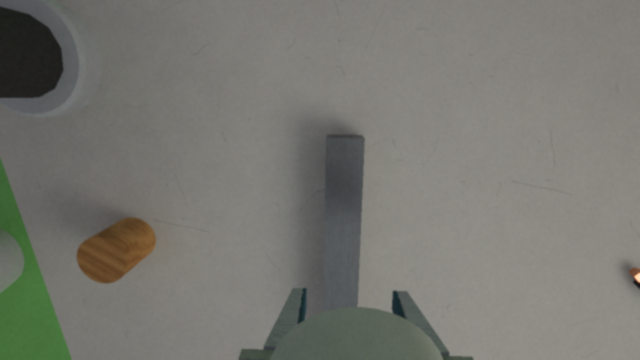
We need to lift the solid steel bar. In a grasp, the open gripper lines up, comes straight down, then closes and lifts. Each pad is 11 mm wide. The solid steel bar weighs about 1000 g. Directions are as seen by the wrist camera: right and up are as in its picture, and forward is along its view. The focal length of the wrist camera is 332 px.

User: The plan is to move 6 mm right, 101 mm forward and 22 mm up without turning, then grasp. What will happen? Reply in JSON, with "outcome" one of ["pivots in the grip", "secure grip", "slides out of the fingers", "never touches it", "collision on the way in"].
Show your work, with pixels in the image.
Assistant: Open fingertips: [318, 228] and [373, 230]
Their height above the table: 7 mm
Way in: clear.
The fingers overlap it by 19 mm from their tips.
Width at the pads: 28 mm
Once gripped, the pads press on it head-on.
Weight: about 1000 g
Center of mass: [341, 243], 10 mm horizontally from the middle of where it's gripped
The pads can hold that.
Answer: {"outcome": "secure grip"}
